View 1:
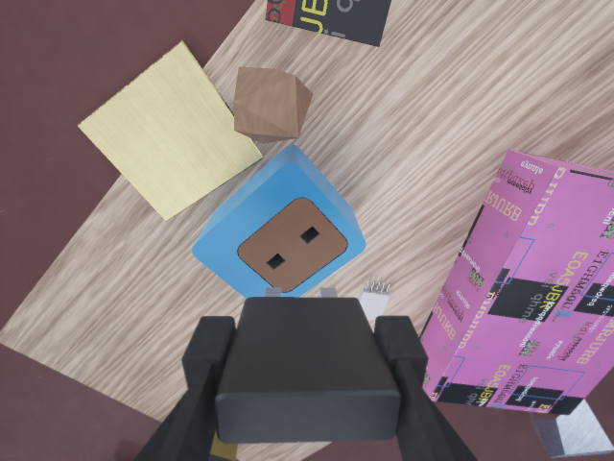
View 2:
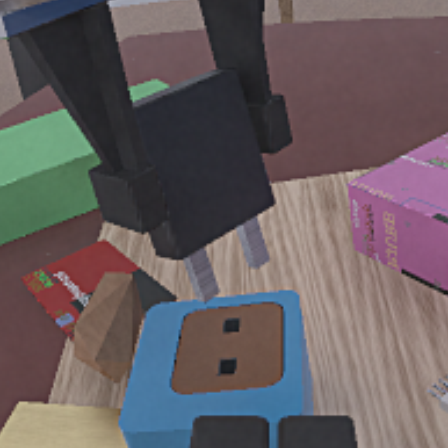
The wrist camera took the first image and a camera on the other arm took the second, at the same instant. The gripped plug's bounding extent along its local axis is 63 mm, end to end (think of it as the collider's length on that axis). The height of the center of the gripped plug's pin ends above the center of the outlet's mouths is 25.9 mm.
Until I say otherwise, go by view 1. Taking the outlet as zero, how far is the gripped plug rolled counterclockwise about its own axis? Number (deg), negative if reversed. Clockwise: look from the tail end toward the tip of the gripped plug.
-43
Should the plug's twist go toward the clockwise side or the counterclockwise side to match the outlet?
counterclockwise
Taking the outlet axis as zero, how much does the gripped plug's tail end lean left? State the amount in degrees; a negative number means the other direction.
-1
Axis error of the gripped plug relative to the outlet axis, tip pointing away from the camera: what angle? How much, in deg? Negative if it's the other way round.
11
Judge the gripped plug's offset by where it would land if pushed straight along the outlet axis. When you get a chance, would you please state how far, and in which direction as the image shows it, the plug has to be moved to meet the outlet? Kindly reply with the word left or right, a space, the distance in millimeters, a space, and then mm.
left 3.7 mm
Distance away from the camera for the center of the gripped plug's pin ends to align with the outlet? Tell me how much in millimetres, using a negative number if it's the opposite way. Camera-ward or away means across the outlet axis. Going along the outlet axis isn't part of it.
-5.4
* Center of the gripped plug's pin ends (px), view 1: [300, 291]
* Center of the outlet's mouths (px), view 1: [292, 248]
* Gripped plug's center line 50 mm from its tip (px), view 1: [306, 378]
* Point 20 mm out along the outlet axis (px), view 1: [291, 272]
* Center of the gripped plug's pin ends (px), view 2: [235, 280]
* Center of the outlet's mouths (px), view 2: [229, 345]
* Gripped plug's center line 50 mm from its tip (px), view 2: [185, 129]
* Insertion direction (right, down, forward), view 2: [0.14, 0.86, 0.49]
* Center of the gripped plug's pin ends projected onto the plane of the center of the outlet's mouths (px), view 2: [248, 344]
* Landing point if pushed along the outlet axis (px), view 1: [300, 258]
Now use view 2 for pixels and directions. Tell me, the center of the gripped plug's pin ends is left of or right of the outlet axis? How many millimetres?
Right, 6.2 mm
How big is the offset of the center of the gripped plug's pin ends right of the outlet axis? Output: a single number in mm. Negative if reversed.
6.2
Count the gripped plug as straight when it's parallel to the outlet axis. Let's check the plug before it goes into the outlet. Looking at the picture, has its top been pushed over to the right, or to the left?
Left
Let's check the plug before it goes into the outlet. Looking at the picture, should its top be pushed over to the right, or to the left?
Right
